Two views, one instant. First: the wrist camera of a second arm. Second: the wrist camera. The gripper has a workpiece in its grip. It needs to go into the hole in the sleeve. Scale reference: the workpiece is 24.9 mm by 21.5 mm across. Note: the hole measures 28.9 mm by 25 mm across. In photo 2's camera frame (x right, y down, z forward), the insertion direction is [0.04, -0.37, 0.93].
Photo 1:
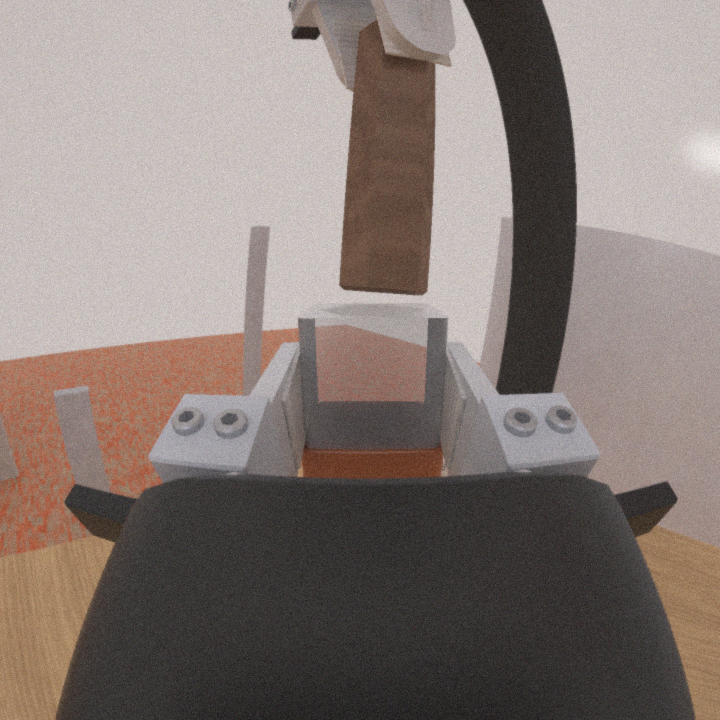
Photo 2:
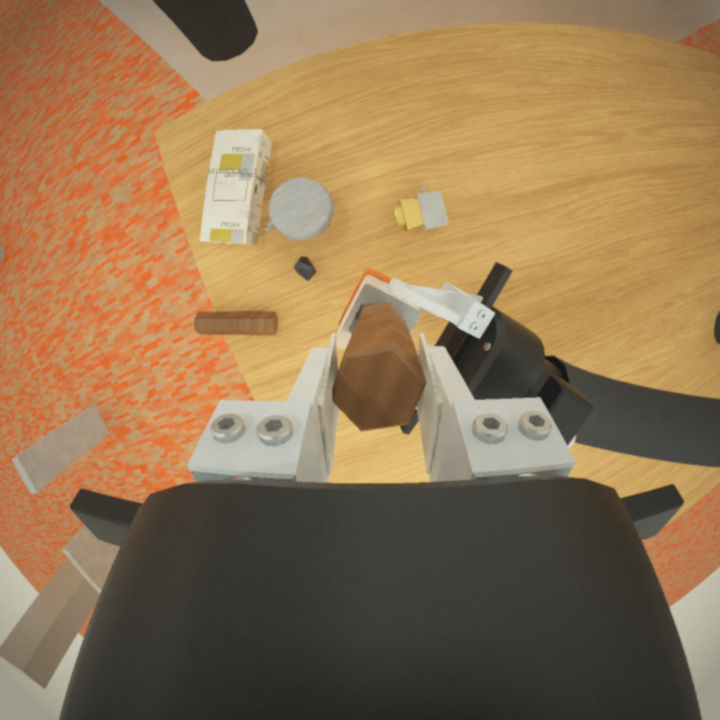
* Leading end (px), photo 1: (384,292)
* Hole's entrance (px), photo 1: (372,309)
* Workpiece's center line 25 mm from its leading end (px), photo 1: (389,203)
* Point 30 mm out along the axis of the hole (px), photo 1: (371,200)
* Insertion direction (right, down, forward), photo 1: [0.01, 0.96, 0.27]
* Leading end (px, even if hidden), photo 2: (380,325)
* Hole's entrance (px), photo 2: (377,328)
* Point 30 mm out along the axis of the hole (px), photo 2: (377,348)
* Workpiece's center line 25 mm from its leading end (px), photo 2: (380,336)
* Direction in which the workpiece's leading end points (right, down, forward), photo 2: [0.07, -0.28, 0.96]
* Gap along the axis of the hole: 4.6 mm
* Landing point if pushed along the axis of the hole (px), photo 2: (380,322)
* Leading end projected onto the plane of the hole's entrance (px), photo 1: (384,309)
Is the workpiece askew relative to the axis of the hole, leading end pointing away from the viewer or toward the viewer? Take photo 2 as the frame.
Away
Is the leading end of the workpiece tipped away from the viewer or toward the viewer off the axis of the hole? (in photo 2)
Away
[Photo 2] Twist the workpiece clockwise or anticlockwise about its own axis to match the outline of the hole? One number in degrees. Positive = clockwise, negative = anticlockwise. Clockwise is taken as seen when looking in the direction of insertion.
+8
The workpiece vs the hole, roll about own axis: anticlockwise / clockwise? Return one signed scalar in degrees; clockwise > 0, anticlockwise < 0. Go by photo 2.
-8
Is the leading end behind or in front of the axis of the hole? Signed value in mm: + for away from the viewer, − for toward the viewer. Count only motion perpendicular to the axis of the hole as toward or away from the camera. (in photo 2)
-2.8
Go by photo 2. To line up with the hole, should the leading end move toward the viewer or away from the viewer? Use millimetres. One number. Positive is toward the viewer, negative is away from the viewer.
-2.8
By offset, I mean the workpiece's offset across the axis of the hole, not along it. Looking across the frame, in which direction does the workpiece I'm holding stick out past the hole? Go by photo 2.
To the right.
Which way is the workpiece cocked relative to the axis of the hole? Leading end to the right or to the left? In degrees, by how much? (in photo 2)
Right, 1°
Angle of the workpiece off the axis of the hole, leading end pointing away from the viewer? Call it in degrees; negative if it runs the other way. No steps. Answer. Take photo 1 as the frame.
-4
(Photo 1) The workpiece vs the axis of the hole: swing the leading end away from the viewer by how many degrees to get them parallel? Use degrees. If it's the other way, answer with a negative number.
+4
